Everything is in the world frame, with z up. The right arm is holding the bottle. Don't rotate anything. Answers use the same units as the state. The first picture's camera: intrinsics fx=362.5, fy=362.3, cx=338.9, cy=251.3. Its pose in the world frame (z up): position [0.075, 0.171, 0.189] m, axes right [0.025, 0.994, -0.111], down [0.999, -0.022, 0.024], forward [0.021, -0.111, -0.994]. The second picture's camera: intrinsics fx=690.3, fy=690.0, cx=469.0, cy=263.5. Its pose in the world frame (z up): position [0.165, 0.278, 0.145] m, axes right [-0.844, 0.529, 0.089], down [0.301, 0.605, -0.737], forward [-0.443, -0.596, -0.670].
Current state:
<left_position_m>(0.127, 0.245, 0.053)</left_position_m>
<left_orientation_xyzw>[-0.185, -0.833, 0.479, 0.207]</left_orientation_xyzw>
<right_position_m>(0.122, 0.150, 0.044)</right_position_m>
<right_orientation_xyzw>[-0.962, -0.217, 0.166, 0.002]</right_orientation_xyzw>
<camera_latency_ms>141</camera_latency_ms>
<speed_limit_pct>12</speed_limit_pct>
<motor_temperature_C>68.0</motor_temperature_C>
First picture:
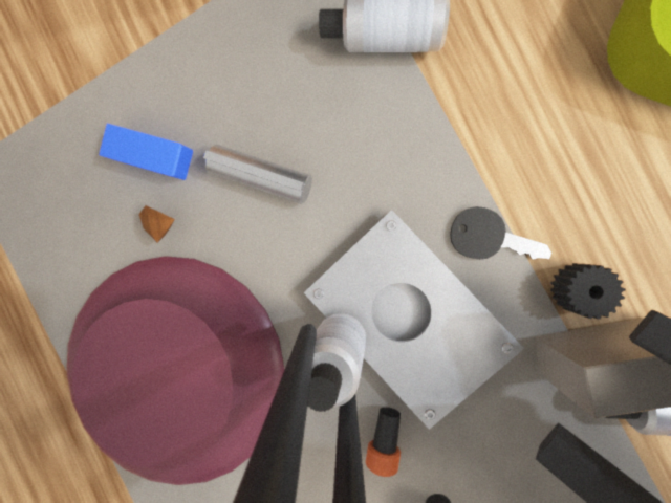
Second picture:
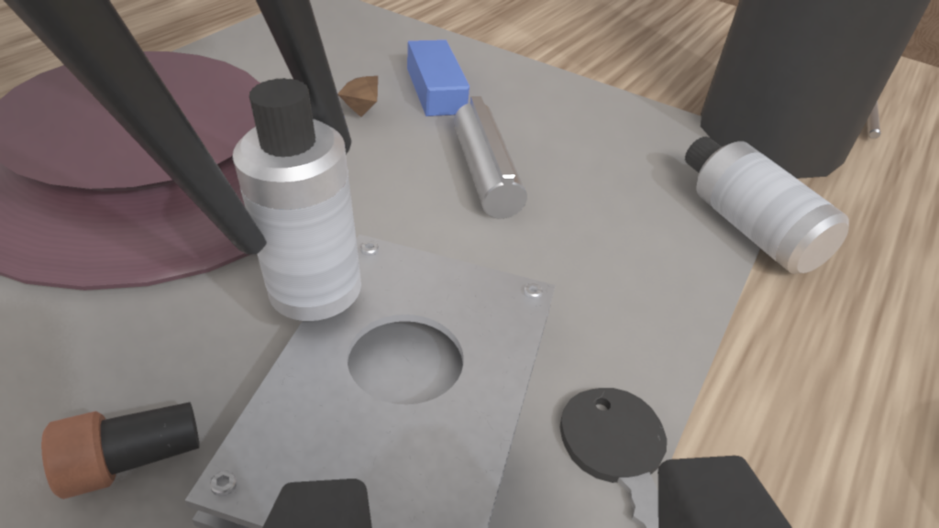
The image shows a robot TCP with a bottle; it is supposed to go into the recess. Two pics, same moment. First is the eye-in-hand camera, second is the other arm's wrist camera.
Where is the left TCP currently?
(0.127, 0.245, 0.053)
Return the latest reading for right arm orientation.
[-0.962, -0.217, 0.166, 0.002]
